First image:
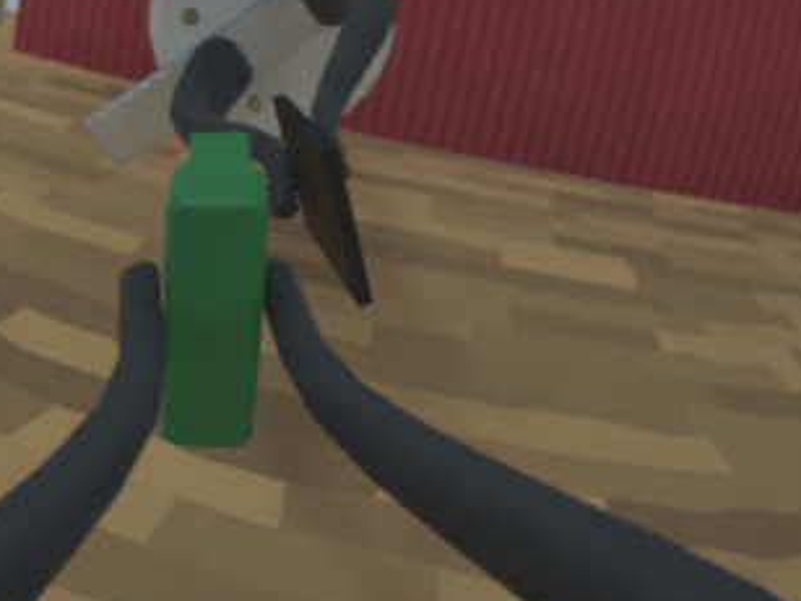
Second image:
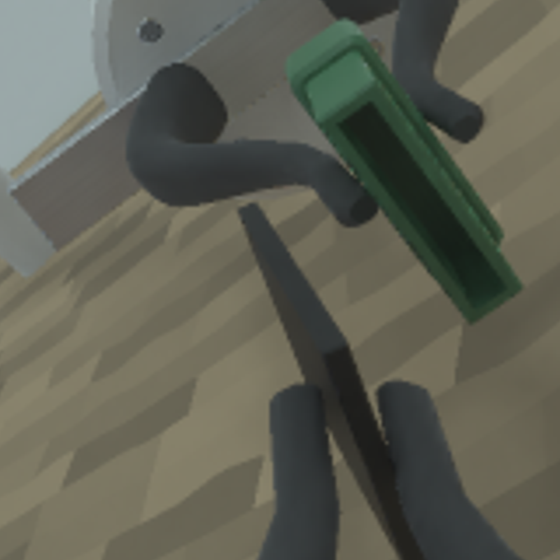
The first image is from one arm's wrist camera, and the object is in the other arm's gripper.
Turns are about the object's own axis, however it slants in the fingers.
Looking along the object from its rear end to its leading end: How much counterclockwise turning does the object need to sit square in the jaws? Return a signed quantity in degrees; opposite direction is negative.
-20
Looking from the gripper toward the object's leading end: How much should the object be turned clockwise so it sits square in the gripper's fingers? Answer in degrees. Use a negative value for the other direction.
20
